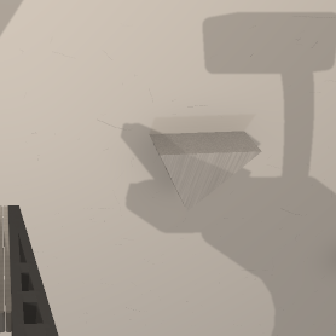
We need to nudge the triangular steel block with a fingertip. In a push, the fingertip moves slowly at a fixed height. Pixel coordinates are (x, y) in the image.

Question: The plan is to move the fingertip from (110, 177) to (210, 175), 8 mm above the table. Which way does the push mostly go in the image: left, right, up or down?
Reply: right

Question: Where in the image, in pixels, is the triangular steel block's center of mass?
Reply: (195, 163)

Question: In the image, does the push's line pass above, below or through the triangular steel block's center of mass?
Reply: Below it

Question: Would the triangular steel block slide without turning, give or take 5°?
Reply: No
